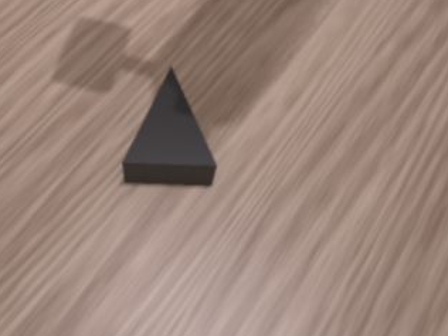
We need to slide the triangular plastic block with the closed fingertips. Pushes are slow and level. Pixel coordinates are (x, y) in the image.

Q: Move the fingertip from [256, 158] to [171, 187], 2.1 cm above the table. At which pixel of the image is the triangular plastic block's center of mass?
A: [169, 140]

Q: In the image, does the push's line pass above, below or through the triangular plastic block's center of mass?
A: Below it

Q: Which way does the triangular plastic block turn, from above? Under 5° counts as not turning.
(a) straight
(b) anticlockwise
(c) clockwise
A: c
